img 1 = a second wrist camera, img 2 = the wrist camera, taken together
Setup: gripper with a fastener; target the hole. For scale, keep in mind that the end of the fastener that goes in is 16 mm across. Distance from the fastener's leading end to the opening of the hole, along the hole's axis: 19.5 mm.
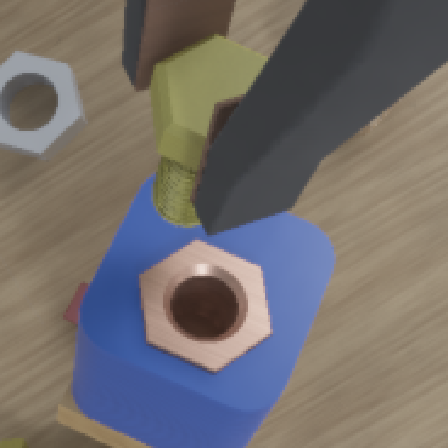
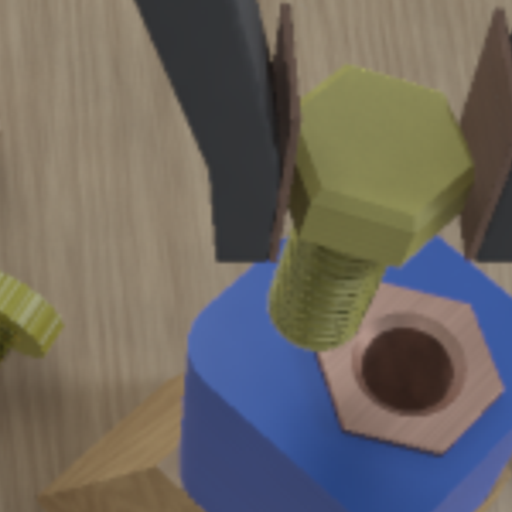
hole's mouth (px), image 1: (205, 302)
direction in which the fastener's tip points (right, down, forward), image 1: [-0.06, 0.37, 0.93]

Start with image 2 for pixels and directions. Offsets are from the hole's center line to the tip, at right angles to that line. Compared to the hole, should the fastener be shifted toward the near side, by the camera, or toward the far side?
Toward the far side, 6.5 mm.

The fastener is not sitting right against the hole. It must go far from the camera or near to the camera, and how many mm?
Far from the camera, by 6.5 mm.
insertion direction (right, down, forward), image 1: [-0.02, 0.45, 0.90]

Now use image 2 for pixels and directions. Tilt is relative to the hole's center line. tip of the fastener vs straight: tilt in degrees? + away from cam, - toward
-2.0°

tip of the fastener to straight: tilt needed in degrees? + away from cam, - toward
+2.0°
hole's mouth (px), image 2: (409, 363)

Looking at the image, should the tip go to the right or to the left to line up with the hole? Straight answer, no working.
right

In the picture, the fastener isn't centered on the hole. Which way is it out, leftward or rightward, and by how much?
Leftward, 18.1 mm
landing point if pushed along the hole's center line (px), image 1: (174, 235)
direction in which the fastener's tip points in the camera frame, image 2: [-0.11, 0.45, 0.89]
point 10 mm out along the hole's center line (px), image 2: (419, 337)
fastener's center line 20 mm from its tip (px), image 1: (199, 158)

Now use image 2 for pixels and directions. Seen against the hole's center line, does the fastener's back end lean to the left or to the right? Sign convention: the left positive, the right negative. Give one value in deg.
-4.6

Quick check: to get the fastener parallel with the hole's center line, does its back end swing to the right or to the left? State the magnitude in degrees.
4.6° left
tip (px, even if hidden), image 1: (184, 197)
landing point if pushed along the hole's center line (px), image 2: (301, 364)
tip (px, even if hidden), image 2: (313, 310)
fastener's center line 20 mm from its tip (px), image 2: (339, 246)
